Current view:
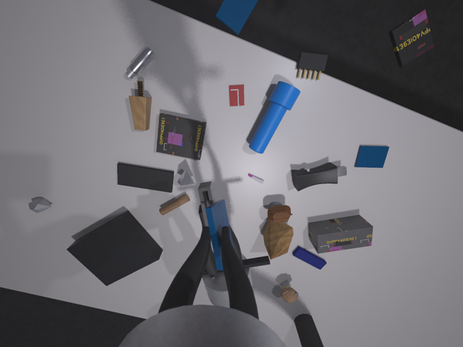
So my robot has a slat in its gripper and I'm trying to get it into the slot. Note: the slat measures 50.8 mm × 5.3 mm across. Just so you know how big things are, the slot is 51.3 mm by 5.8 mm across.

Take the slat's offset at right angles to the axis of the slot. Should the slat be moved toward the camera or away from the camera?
toward the camera
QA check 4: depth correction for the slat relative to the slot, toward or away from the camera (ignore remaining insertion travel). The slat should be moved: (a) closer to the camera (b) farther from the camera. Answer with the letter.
a
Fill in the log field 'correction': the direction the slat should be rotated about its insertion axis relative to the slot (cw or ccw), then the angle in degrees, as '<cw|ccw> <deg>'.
cw 2
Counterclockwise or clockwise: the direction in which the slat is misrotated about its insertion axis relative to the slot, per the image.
counterclockwise
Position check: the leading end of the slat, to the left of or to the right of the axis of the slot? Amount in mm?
right, 18.0 mm
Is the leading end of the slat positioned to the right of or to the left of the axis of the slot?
right
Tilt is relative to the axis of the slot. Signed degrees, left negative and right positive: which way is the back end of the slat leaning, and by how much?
-16°
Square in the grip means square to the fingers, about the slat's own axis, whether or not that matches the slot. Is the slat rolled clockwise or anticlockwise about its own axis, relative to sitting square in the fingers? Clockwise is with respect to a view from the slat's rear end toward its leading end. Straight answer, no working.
anticlockwise
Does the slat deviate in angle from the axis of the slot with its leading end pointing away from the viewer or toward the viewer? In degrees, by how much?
away, 8°
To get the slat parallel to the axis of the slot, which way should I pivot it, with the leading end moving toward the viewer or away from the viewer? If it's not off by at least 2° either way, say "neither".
toward
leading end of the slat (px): (226, 224)
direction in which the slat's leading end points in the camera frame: [0.25, -0.05, 0.97]
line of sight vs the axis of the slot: 24°
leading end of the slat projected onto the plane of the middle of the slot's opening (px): (226, 221)
